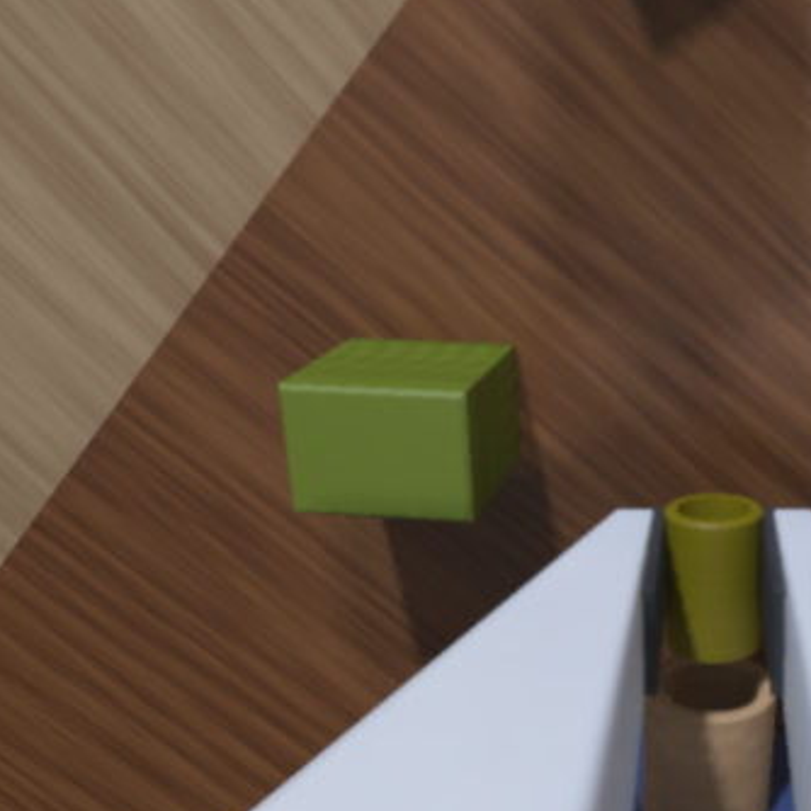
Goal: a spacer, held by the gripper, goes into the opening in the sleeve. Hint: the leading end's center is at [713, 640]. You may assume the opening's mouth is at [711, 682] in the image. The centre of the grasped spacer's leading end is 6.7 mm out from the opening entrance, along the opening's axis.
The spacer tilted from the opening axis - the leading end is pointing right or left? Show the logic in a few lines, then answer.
Leading end at [713, 640]
10 mm back along its center line: [713, 574]
If it were straight, that would be at [717, 576]
The difference has a component of 3.7 px left
At about 7.34 px/mm, that's 3.7 / 7.34 = 0.5 mm
Its tail end leans asin(0.5 / 10) = 3° that way, so its leading end points right
So: Right
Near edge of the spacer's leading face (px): [712, 662]
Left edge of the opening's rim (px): [663, 679]
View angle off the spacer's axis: 64 degrees
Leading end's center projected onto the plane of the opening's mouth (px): [711, 682]
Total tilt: 5 degrees
